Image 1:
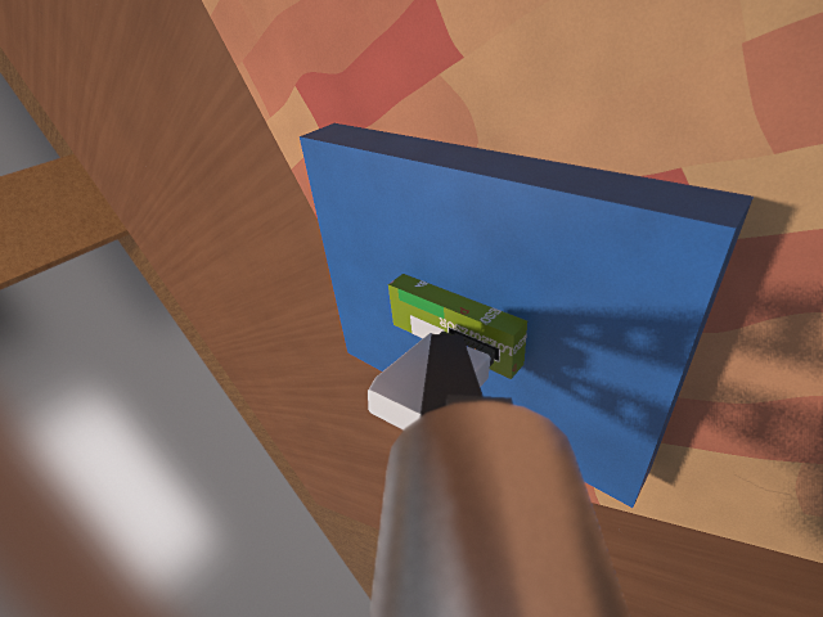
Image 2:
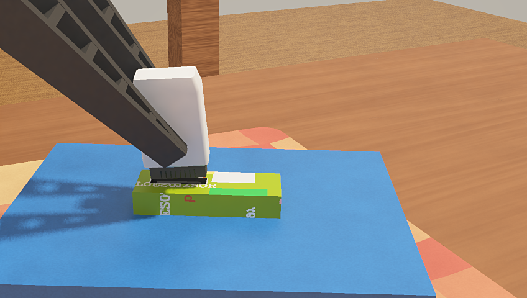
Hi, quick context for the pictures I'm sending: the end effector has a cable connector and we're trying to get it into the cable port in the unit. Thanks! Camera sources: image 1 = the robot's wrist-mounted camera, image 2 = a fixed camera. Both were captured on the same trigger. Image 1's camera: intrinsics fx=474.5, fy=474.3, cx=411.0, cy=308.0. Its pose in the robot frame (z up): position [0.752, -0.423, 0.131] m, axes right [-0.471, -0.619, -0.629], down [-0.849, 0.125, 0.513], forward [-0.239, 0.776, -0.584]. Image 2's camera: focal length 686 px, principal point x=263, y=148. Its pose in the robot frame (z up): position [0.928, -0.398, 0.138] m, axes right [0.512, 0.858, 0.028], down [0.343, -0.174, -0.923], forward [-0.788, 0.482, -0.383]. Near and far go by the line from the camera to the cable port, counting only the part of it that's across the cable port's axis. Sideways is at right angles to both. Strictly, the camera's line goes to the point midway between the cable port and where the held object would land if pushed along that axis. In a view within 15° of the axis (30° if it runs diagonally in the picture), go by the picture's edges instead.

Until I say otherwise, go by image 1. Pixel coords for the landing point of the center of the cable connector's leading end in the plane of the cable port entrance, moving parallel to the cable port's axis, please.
x=472, y=341

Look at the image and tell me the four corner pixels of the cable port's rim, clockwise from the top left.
x=448, y=327, x=499, y=349, x=498, y=361, x=449, y=338

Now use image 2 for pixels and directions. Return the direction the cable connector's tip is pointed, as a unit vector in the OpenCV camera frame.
[0.05, 0.85, 0.52]

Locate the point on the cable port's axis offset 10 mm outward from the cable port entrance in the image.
x=178, y=158

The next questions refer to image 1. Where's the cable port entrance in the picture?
x=473, y=343

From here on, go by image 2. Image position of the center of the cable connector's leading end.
x=179, y=174

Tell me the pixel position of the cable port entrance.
x=178, y=180

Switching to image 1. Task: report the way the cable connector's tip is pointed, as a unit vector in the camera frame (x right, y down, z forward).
[0.57, -0.41, 0.71]

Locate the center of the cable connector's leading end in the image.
x=467, y=346

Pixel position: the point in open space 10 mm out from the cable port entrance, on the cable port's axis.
x=458, y=358

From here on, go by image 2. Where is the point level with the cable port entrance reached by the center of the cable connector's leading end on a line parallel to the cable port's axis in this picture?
x=179, y=181

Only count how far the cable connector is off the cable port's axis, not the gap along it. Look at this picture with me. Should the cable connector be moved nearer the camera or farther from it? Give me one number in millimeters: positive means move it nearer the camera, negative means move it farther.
-1.0 mm

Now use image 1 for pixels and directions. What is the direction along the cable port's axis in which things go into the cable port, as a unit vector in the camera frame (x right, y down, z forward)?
[0.63, -0.51, 0.58]

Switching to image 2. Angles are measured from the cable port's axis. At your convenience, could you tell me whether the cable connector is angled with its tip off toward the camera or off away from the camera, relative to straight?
Away

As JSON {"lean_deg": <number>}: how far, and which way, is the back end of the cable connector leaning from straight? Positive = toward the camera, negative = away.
{"lean_deg": 8}

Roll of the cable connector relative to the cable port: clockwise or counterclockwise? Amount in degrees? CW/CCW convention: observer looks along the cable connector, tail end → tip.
0 deg

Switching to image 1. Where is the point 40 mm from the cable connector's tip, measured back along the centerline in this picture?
x=409, y=402

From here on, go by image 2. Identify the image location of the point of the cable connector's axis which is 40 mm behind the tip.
x=167, y=90

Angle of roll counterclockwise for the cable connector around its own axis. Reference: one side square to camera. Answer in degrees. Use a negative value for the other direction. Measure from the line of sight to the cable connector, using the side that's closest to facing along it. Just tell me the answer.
-10

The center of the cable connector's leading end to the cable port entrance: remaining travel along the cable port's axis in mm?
3.2 mm
